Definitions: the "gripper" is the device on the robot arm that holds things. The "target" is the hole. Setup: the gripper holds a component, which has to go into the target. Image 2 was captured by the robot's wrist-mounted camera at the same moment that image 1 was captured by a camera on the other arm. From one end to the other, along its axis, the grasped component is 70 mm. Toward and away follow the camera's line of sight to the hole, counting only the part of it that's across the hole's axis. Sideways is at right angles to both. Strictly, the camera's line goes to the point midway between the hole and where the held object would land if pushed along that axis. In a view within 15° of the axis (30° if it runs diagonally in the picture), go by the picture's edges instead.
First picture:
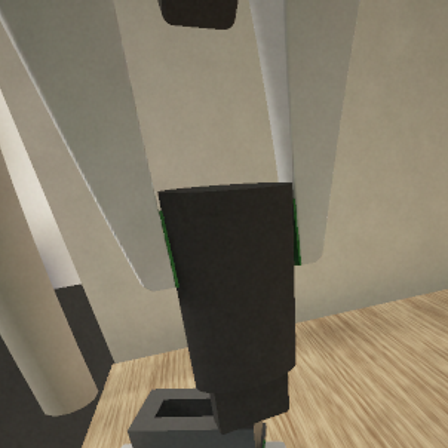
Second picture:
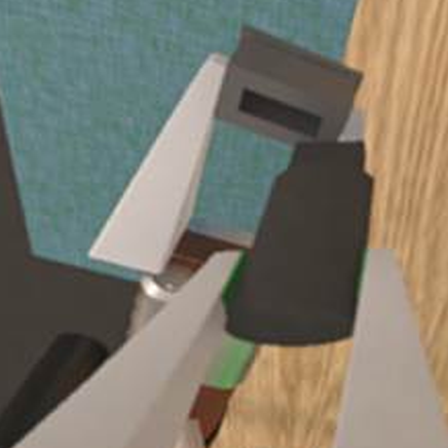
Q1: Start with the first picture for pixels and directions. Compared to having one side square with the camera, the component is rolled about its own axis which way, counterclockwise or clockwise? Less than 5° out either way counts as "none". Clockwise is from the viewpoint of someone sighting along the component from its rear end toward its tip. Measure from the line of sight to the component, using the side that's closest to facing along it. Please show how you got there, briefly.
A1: Across its tip, its midline runs from (219, 429) to (283, 406)
Square to the camera, that would run from (217, 421) to (286, 413)
So it's rolled about 19° counterclockwise
Answer: Counterclockwise
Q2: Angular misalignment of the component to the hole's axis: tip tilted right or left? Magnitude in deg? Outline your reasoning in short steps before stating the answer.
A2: Tip at (252, 417)
50 mm back along its center line: (237, 271)
If it were straight, that would be at (237, 271)
The difference has a component of 0.0 px left
At about 3.77 px/mm, that's 0.0 / 3.77 = 0.0 mm
Its rear end leans asin(0.0 / 50) = 0° that way
Answer: 0°
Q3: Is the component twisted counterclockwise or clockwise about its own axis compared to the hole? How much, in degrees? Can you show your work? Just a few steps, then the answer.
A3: Across its tip, its midline runs from (219, 429) to (283, 406)
Matched to the hole, that would run from (218, 418) to (287, 416)
So it's rolled about 28° counterclockwise
Answer: Counterclockwise, 28°
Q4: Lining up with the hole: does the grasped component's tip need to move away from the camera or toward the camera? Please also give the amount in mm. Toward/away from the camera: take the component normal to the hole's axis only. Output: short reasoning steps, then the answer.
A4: The first picture: tip at (252, 417), hole at (198, 407)
The second picture: tip at (331, 148), hole at (281, 114)
Let g be the gap along the axis, d the offset away from the first picture's camera, and s the offset to the right in the first picture
s ≈ 17.8 mm
In the first picture it looks -7.3 mm out along the axis: 0.8 g + 0.59 d - 0.05 s = -7.3
In the second picture it looks 4.9 mm out along the axis: 0.61 g - 0.77 d - 0.2 s = 4.9
Solving: g = 0.1 mm, d = -10.9 mm
Answer: Away, 10.9 mm
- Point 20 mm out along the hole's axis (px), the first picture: (188, 358)
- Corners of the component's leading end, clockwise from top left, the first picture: (216, 423), (279, 401), (287, 411), (222, 434)
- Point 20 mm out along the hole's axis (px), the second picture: (267, 151)
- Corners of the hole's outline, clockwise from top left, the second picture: (243, 87), (326, 118), (316, 139), (236, 110)
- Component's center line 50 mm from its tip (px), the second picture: (306, 261)
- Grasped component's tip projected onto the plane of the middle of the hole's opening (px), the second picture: (331, 147)
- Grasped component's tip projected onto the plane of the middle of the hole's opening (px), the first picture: (252, 417)
